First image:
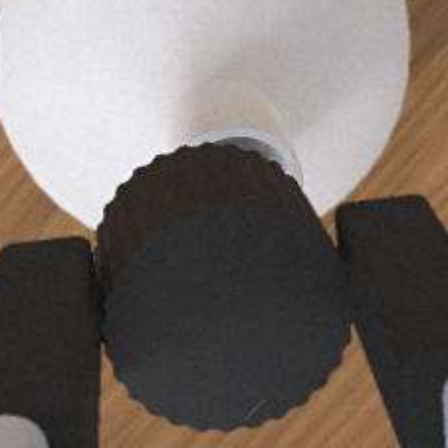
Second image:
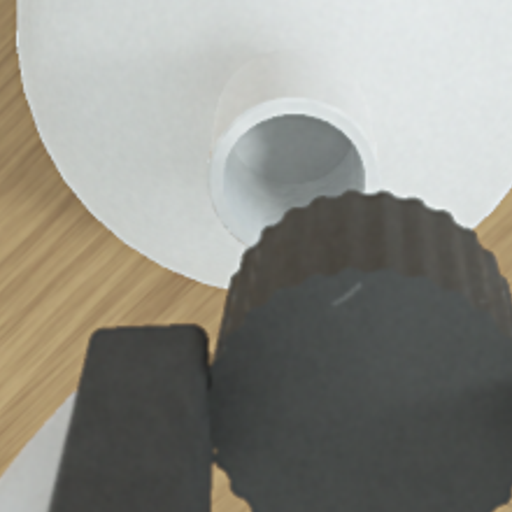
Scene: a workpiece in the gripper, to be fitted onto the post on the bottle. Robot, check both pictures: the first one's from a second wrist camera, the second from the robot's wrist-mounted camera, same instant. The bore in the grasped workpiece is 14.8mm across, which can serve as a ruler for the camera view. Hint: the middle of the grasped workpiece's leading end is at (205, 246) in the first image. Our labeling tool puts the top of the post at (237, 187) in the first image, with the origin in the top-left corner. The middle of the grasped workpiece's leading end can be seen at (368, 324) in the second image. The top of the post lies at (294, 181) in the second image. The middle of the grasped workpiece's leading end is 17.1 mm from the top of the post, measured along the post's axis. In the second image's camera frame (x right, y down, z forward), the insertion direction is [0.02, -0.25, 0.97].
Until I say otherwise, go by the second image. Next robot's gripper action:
Tilt the workpiece's tail end 4° right, pivoting on its leading end. Move the workpiece 0.46 cm left and 0.39 cm toward the camera. Then slide it straight on.
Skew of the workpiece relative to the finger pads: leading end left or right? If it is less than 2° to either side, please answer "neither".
Right
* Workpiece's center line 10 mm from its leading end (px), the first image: (227, 311)
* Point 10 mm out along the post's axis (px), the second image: (295, 234)
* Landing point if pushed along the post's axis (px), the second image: (353, 219)
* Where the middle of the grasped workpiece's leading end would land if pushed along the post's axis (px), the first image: (189, 162)
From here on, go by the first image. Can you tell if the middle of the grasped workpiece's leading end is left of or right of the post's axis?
Left
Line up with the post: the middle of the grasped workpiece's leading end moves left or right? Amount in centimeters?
Right, 0.44 cm
